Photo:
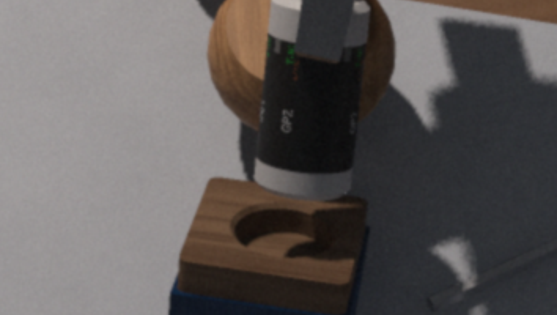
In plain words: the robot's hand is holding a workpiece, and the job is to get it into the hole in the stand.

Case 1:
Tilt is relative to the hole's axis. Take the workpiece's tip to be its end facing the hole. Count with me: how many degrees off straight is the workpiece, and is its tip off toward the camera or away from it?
14 degrees, toward the camera.
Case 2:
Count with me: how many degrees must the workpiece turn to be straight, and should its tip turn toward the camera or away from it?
14 degrees, away from the camera.
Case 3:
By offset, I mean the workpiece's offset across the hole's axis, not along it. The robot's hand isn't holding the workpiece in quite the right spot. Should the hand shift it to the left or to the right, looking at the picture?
It should shift it to the left.
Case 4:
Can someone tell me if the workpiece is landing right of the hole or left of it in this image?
It's landing right of it.
